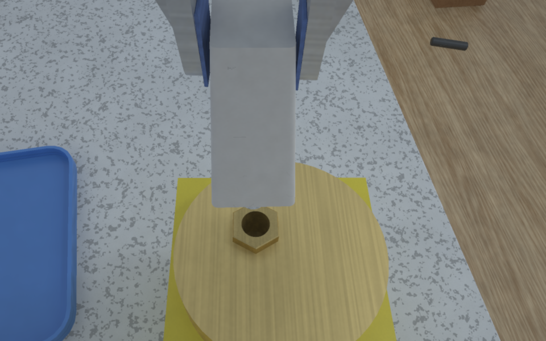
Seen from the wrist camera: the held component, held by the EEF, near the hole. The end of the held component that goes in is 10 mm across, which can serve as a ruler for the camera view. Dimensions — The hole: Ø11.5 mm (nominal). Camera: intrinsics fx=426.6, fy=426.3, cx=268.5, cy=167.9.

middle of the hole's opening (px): [255, 223]
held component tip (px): [252, 197]
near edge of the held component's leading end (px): [252, 209]
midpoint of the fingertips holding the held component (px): [252, 67]
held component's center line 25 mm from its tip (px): [252, 162]
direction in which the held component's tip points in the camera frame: [-0.03, 0.51, 0.86]
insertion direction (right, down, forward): [-0.06, 0.54, 0.84]
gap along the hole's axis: 18.9 mm
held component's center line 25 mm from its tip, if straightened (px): [255, 159]
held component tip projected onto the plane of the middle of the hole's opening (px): [251, 220]
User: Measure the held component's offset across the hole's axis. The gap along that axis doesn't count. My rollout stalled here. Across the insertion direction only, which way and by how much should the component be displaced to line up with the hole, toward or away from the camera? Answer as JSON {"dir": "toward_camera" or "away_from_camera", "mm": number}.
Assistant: {"dir": "toward_camera", "mm": 1.3}
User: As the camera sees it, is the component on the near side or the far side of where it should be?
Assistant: the far side
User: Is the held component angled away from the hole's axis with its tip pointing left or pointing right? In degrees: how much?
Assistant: right, 2 degrees
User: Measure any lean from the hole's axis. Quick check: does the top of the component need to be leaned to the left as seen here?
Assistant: No.
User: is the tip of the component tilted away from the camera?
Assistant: yes
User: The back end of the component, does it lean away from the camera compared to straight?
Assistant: No
